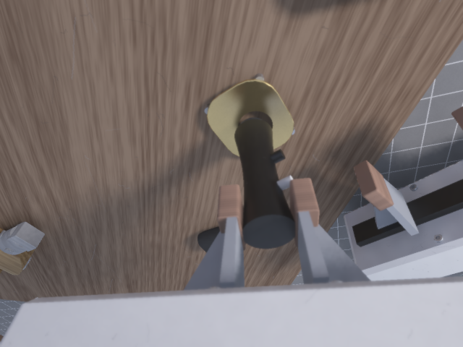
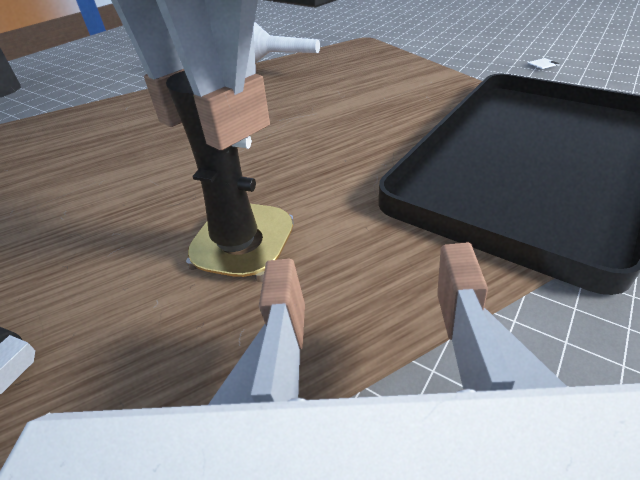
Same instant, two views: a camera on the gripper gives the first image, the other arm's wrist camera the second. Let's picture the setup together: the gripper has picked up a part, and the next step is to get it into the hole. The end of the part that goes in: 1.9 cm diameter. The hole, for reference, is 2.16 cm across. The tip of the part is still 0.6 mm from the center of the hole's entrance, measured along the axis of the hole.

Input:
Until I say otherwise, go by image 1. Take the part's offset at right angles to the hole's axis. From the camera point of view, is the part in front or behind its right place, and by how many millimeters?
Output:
Behind, 2.0 mm
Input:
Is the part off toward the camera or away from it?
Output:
away
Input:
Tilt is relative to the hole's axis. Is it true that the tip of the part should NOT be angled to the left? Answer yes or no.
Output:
yes
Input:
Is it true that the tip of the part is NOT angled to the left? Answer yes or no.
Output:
no
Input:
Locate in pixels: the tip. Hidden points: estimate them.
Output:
(252, 129)
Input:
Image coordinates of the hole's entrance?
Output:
(255, 126)
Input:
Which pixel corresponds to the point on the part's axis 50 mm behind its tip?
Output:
(261, 184)
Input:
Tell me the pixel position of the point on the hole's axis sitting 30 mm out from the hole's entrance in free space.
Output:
(257, 156)
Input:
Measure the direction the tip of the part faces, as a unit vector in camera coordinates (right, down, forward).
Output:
[-0.04, -0.66, 0.75]
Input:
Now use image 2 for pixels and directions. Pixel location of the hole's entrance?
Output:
(241, 239)
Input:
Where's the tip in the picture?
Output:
(235, 239)
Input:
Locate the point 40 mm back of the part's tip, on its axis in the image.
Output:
(220, 171)
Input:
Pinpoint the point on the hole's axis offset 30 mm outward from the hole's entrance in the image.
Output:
(228, 190)
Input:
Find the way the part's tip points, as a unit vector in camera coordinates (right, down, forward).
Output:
[0.02, 0.72, 0.69]
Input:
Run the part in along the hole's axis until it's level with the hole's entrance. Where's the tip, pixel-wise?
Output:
(235, 240)
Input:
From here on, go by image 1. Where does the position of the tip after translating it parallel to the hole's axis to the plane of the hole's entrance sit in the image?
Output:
(252, 129)
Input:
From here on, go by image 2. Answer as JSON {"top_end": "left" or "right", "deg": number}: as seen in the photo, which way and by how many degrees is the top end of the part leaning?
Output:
{"top_end": "right", "deg": 1.7}
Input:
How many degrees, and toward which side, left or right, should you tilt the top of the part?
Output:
1.7 degrees, left
